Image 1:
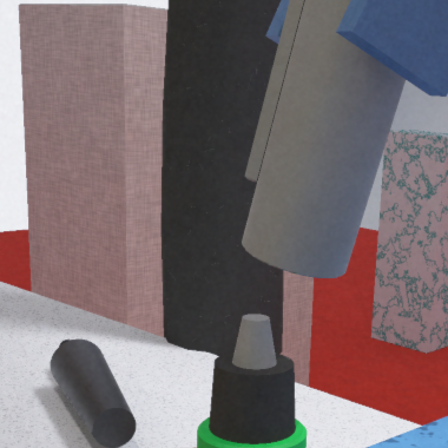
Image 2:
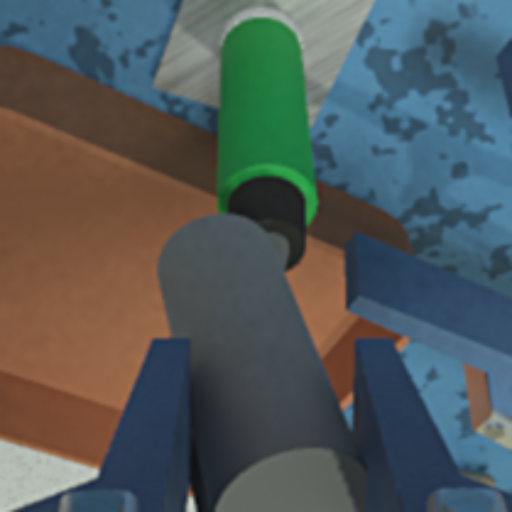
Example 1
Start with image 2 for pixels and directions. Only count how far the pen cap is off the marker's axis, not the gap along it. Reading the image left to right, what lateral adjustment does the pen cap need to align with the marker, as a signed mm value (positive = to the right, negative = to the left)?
+9.1 mm
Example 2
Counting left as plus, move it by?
-9.1 mm
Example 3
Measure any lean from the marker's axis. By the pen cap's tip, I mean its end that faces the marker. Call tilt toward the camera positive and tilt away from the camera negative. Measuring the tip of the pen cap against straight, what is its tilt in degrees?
-9.4°
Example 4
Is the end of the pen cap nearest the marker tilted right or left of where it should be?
left
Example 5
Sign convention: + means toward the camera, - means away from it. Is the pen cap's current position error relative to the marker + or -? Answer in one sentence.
The error is +.
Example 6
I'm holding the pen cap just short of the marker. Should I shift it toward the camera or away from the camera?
I should shift it away from the camera.
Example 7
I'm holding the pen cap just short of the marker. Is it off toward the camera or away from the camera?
It's off toward the camera.
